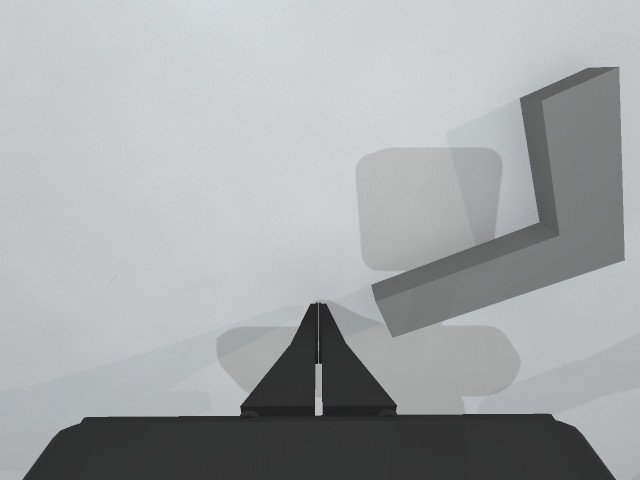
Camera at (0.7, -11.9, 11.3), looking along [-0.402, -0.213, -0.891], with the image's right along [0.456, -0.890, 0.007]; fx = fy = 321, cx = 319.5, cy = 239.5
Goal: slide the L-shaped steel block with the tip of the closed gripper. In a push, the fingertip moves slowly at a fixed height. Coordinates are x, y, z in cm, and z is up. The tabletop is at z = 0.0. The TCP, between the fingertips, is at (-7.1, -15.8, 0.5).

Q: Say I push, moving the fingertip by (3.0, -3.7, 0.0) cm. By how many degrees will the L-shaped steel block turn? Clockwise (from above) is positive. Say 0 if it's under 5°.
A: -7

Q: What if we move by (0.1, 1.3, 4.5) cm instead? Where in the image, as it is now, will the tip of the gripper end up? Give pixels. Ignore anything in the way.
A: (280, 388)

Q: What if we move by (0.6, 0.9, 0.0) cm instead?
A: (305, 288)

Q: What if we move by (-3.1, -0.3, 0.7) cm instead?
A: (292, 369)
